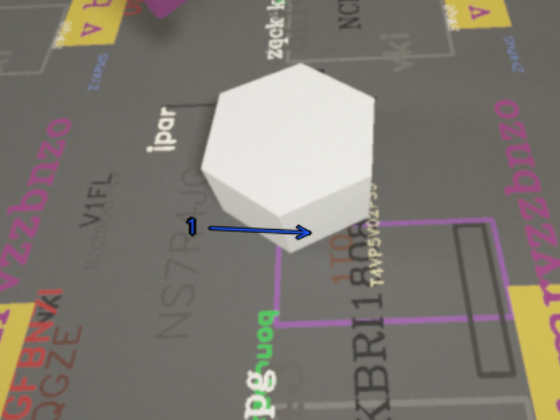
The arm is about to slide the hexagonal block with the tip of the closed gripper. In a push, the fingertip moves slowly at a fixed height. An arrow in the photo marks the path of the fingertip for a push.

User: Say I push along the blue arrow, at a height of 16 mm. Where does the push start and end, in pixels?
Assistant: From (210, 228) to (308, 232)

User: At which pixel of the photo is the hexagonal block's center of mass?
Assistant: (295, 156)

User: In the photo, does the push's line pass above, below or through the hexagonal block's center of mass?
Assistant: Below it

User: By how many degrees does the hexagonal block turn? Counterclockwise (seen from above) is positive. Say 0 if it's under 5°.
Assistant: 22
